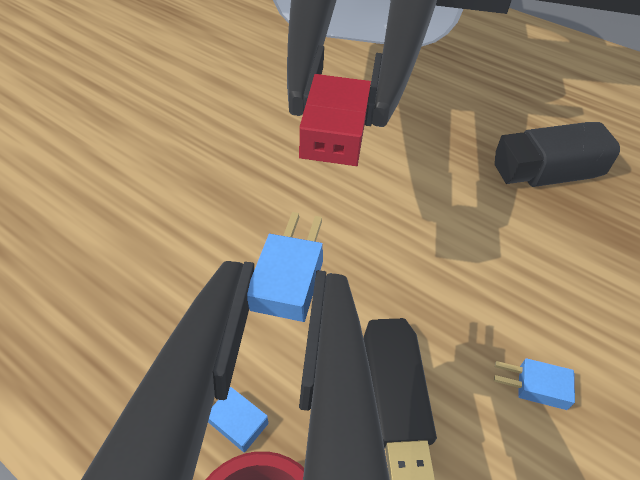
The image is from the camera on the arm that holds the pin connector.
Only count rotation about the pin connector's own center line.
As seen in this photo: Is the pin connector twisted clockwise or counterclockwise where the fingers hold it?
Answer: Counterclockwise

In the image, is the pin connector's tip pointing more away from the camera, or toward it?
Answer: Away

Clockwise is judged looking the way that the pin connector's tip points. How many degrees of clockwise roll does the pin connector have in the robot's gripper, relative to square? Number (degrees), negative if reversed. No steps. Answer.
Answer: -5
